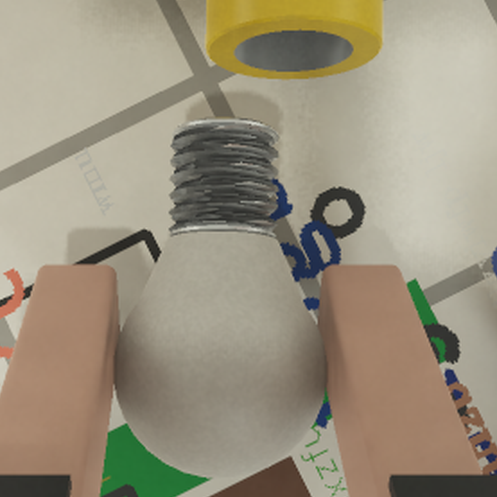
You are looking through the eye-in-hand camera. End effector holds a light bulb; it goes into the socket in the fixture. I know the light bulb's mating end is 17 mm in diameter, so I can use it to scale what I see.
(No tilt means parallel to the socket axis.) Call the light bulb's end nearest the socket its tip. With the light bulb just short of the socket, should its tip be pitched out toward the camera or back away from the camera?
Out toward the camera
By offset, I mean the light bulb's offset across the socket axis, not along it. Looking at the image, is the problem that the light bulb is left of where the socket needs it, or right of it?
It's left of it.
